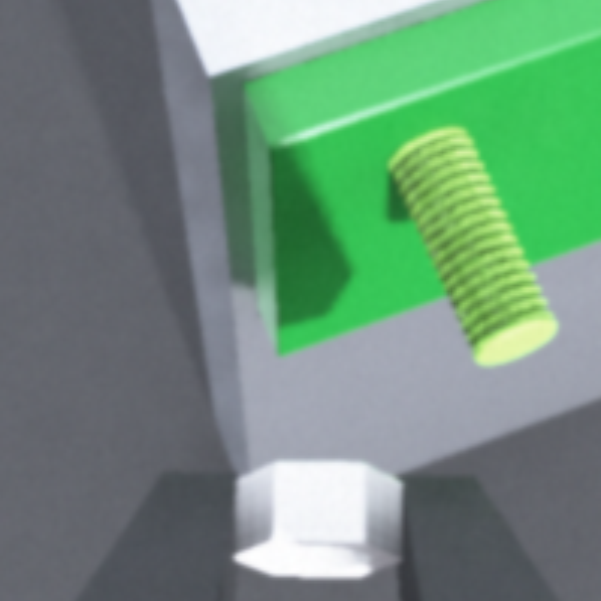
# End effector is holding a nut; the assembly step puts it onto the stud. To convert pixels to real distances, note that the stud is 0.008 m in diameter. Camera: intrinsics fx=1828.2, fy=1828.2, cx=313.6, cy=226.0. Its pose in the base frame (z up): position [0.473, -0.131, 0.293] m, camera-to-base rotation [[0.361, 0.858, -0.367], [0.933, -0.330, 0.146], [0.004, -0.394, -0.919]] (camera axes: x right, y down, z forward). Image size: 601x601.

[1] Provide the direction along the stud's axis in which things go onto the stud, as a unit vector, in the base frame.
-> [-1.00, 0.00, 0.00]

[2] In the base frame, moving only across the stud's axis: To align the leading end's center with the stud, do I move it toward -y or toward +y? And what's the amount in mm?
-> +y, 20.1 mm

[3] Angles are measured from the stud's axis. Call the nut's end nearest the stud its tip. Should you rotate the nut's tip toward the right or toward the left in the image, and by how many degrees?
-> Toward the left, 22°

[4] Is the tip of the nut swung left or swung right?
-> It's swung right.

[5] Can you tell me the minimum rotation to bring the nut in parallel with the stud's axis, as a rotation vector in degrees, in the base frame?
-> [0, 0, 22]

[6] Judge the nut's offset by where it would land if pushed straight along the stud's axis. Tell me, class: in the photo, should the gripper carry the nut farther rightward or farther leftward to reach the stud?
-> It should carry it farther rightward.

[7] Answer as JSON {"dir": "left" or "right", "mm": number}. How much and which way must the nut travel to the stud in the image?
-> {"dir": "right", "mm": 20.6}

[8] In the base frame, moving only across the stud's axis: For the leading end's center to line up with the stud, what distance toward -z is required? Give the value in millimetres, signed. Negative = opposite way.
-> -4.3

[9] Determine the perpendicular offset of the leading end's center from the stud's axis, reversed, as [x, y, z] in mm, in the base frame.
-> [0.0, 20.1, 4.3]

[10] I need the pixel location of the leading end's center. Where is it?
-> (319, 481)

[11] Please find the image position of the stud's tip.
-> (517, 344)

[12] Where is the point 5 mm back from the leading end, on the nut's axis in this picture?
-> (318, 538)

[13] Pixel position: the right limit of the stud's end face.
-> (557, 327)

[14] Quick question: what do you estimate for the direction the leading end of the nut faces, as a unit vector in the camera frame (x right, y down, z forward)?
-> [0.01, -0.92, 0.39]

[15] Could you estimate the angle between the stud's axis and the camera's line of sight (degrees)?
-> 74°

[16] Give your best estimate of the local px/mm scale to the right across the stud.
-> 11.5

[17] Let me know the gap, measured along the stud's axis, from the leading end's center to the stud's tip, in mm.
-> 4.1 mm

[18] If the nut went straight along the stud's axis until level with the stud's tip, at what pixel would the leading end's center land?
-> (302, 438)

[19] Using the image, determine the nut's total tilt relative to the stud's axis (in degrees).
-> 22°
